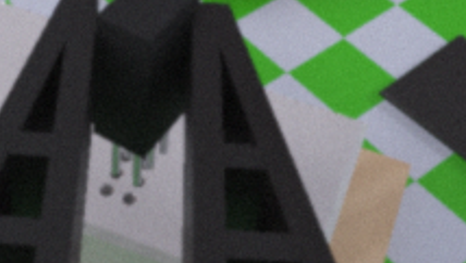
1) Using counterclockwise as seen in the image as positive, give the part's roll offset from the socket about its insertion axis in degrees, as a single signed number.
-11.7

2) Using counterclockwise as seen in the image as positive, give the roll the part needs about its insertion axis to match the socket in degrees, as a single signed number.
11.7

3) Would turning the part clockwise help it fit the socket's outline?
No.

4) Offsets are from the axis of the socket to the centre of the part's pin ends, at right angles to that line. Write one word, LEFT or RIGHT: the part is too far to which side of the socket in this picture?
RIGHT

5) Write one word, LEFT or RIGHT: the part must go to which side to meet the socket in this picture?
LEFT

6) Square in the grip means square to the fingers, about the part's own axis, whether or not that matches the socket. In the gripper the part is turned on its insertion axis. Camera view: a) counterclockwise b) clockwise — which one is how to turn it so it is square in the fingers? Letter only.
a

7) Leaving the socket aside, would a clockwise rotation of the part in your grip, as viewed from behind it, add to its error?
Yes

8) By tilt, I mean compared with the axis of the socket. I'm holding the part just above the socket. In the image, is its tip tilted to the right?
Yes

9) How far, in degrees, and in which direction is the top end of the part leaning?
1.6° to the left

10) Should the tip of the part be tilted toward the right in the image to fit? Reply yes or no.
no

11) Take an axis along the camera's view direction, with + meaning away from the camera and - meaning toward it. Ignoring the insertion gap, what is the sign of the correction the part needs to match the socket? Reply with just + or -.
+

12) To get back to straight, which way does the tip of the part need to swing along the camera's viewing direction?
Away from the camera

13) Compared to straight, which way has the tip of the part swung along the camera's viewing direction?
Toward the camera
